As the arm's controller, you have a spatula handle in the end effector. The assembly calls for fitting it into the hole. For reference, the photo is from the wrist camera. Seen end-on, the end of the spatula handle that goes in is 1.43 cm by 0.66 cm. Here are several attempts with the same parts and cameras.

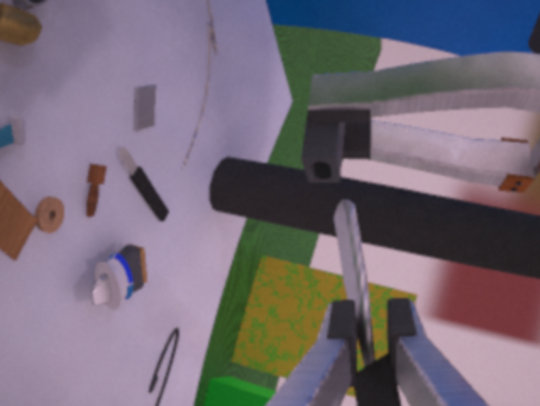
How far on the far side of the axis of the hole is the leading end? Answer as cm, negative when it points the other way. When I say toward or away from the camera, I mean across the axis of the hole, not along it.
+1.24

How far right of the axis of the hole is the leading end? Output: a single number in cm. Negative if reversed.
+1.11

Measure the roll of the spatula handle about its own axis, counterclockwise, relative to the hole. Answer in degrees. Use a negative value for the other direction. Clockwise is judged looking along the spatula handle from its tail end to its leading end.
-28

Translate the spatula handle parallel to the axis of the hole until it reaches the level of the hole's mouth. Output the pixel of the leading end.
[344, 184]

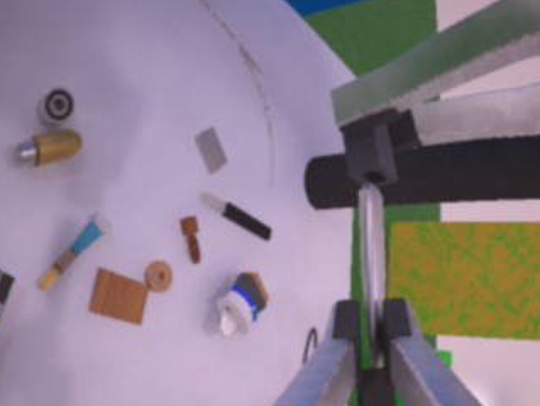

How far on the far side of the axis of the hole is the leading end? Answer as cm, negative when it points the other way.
-0.61

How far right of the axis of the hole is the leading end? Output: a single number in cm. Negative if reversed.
-0.22

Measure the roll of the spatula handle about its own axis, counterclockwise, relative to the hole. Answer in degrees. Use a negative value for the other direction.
+3

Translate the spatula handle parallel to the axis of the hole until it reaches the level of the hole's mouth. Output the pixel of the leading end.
[368, 173]

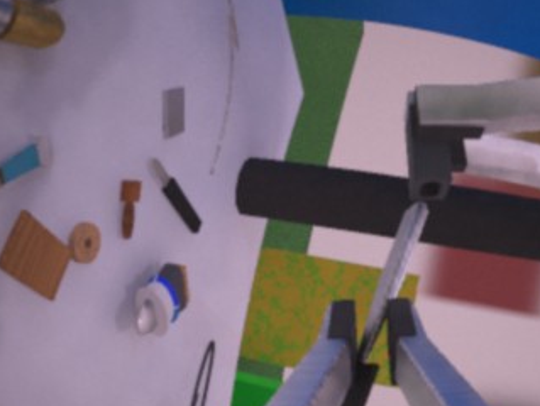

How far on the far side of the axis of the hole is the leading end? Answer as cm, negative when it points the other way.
+1.56

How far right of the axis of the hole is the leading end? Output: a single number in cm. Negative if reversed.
-0.57

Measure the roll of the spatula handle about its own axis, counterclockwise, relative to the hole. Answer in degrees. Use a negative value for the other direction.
-27

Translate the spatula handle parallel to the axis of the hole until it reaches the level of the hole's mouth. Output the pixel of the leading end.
[418, 203]

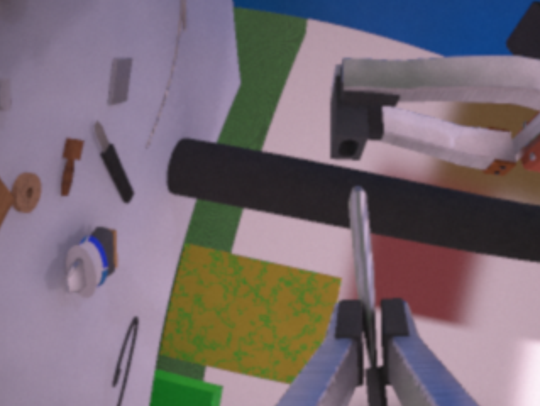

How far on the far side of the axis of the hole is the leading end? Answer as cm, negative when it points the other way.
-0.43

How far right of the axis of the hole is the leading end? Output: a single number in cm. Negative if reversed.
+0.34

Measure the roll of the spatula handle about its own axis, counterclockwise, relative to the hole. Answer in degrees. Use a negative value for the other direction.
+1

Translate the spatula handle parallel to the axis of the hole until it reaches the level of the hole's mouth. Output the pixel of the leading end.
[355, 143]

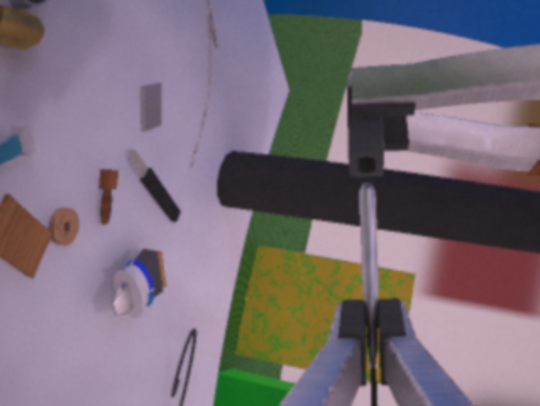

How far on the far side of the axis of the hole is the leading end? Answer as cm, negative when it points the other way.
0.00

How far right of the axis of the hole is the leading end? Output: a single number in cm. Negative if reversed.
0.00

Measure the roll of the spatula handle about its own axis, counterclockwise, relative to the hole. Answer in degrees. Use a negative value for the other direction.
0

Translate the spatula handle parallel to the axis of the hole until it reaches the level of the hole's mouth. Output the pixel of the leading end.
[366, 165]

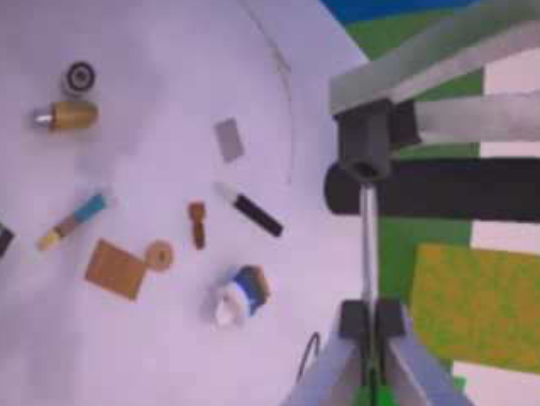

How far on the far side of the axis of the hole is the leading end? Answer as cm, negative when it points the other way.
+0.18

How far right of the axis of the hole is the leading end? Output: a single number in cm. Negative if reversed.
+0.10

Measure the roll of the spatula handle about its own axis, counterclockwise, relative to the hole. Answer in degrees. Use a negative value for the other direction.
-25

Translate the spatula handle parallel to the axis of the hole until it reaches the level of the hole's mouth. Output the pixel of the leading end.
[367, 172]

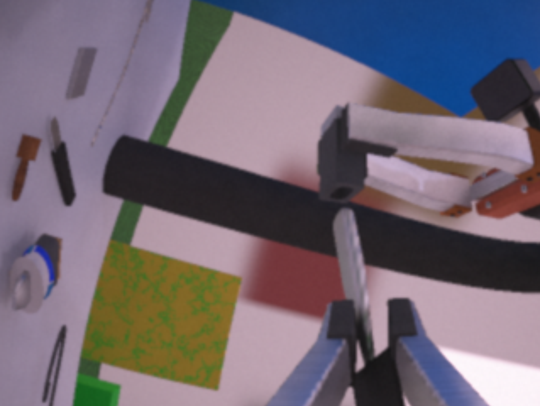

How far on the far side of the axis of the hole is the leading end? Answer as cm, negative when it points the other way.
+0.01

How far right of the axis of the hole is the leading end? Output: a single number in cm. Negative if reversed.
+0.02

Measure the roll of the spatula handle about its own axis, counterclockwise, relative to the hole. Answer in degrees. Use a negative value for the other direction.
-4

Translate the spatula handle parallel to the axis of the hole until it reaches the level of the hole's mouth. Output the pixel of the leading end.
[341, 193]

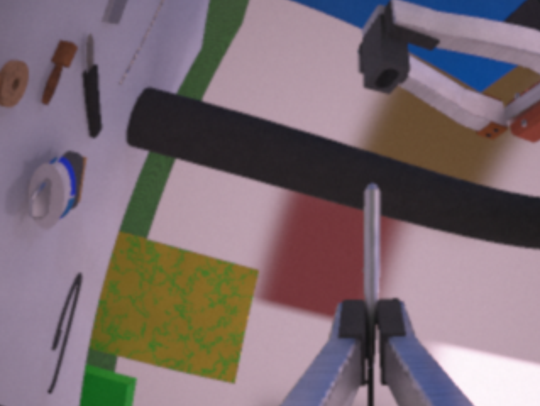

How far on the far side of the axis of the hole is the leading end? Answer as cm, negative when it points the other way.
+0.21

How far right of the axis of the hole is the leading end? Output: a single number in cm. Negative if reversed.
-0.91

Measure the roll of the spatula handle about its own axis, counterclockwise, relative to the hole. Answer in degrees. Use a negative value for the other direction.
+25

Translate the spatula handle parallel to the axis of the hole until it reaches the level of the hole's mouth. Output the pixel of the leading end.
[368, 82]
